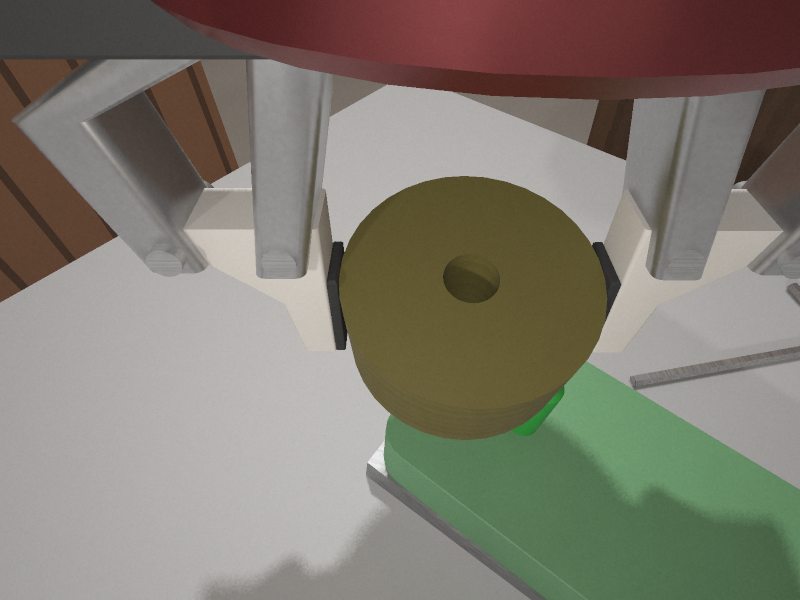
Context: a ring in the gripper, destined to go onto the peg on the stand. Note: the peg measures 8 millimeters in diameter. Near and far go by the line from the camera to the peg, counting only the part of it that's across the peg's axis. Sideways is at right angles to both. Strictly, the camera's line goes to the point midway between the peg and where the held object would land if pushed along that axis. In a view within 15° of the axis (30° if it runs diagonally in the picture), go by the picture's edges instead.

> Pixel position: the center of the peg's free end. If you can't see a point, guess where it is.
(548, 383)

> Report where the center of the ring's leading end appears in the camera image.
(458, 330)

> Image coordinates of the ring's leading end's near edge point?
(406, 424)

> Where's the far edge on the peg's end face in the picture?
(551, 374)

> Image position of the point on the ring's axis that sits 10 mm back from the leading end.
(464, 306)

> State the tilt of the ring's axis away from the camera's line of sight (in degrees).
25

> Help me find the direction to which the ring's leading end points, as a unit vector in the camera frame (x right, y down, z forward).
[0.01, 0.46, 0.89]

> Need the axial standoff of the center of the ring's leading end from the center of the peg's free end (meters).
0.0172

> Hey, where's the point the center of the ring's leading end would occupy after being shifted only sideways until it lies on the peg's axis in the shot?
(576, 342)

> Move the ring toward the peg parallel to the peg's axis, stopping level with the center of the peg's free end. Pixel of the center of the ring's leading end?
(446, 373)

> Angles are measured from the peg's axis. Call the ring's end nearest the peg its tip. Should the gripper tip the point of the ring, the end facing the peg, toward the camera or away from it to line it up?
Toward the camera

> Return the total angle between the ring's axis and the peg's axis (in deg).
8
